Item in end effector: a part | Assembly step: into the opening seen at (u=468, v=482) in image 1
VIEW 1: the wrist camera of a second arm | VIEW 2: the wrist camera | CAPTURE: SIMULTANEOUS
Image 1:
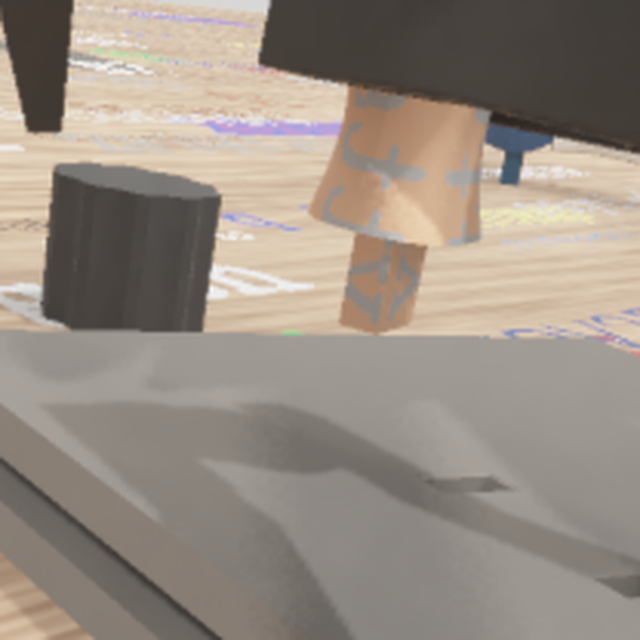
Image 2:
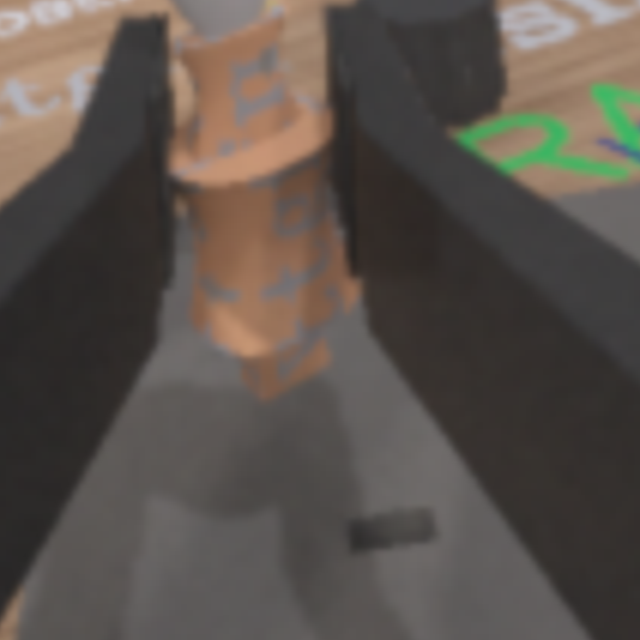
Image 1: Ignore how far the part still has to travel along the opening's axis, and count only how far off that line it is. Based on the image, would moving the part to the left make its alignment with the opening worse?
Yes
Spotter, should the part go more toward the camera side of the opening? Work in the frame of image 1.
Yes
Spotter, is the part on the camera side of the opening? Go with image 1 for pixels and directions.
No
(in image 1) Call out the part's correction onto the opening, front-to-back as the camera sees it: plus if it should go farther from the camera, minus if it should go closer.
-1.1 mm
